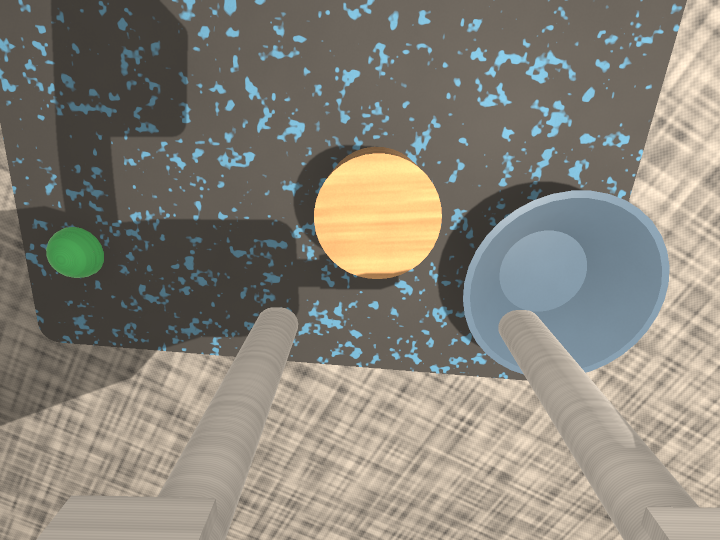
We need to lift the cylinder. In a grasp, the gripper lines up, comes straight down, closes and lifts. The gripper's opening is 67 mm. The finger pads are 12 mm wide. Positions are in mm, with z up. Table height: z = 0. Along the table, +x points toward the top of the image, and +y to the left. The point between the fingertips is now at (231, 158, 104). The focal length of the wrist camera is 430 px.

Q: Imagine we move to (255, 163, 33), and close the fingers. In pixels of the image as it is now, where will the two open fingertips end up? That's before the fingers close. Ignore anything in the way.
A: (307, 210) and (449, 210)

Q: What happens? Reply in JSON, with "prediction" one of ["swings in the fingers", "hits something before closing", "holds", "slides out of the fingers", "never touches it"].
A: {"prediction": "holds"}
